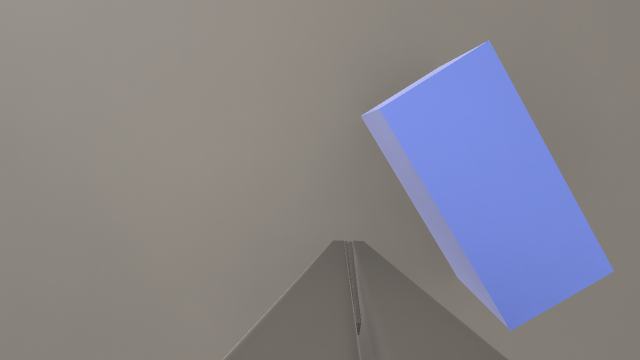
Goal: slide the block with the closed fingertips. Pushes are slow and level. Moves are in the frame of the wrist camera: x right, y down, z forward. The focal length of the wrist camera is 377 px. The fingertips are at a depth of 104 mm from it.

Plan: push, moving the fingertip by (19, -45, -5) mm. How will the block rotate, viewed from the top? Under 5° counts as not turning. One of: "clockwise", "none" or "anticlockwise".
clockwise

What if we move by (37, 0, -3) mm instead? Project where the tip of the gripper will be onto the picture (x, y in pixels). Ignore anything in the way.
(486, 249)

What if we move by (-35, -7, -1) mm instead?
(221, 223)

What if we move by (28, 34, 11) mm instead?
(436, 352)
